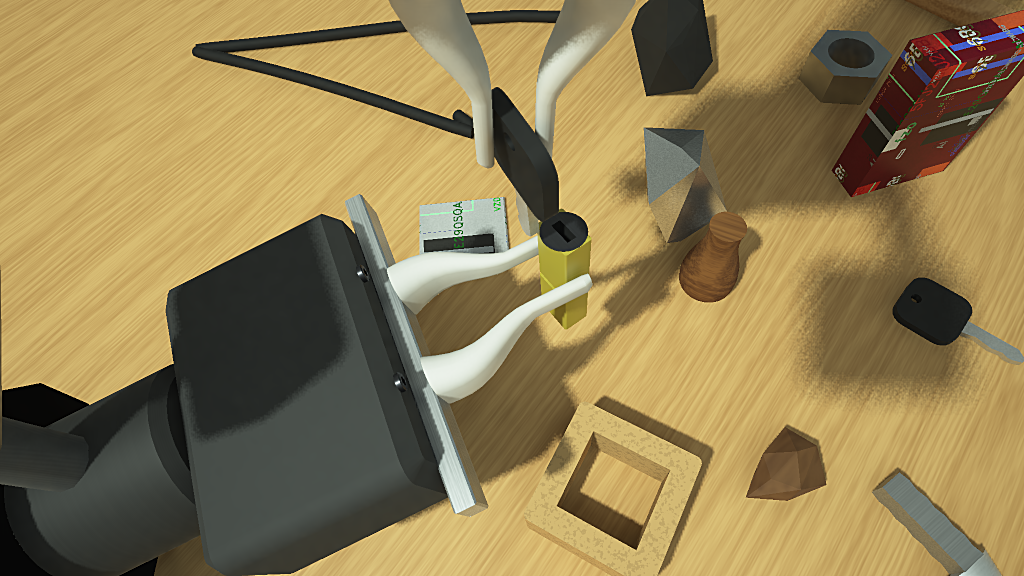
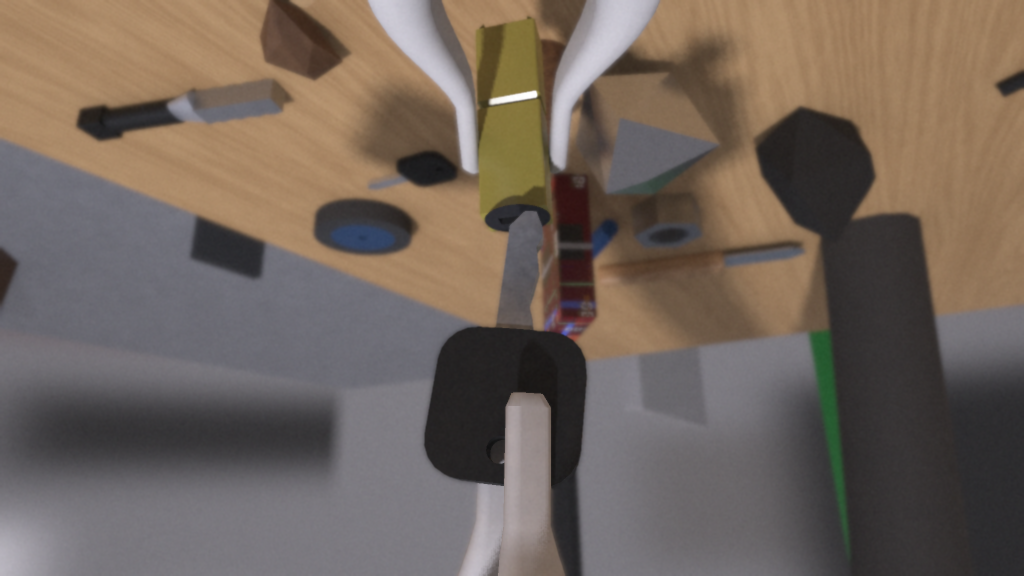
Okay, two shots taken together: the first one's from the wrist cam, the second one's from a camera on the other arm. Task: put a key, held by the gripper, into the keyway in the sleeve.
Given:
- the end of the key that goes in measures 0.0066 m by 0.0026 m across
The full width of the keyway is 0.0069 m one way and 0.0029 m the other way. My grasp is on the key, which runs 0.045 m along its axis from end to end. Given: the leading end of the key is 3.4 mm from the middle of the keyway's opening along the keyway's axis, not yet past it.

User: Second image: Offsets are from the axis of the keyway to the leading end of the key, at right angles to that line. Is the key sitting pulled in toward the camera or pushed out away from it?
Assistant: Pulled in toward the camera, 8.6 mm.
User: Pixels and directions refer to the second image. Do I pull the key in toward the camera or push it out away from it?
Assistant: Push it out away from the camera, 8.6 mm.
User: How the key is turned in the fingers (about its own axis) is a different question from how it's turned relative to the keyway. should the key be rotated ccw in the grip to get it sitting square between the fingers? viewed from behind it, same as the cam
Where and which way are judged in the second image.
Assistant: no
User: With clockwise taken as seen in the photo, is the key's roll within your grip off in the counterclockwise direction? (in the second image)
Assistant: Yes
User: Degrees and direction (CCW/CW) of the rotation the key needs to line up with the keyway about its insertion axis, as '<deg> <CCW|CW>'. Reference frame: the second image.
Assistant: 5 CCW
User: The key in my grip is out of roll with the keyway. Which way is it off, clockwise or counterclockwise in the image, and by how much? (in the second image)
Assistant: Clockwise, by 5°.
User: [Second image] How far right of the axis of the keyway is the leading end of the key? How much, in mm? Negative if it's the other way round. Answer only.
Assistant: 2.6
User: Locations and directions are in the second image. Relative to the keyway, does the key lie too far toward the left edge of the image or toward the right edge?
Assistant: It lies too far toward the right edge.
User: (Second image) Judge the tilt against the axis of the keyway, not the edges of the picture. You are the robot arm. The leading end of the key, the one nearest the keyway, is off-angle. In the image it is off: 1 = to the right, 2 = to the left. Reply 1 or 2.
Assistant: 1
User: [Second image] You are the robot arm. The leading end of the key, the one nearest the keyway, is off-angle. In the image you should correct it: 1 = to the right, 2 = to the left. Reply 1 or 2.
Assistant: 2
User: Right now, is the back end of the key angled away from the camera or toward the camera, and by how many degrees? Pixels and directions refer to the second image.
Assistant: Toward the camera, 4 degrees
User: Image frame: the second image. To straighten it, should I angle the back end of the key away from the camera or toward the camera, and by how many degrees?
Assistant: Away from the camera, 4 degrees
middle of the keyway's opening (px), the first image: (563, 231)
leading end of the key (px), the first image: (528, 229)
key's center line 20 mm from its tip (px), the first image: (523, 190)
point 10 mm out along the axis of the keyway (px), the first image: (563, 207)
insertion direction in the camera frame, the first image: [0.07, 0.50, 0.86]
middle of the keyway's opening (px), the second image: (517, 219)
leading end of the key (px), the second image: (531, 214)
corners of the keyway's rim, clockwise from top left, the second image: (498, 218), (533, 213), (536, 219), (501, 224)
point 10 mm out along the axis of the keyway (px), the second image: (519, 268)
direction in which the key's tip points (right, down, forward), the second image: [0.12, -0.92, 0.38]
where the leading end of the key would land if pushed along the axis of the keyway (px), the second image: (530, 197)
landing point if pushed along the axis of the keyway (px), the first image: (529, 236)
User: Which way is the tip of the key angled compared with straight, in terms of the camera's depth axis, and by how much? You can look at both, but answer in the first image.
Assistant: Away from the camera, 10°
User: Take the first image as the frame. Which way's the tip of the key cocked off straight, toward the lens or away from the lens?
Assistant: Away
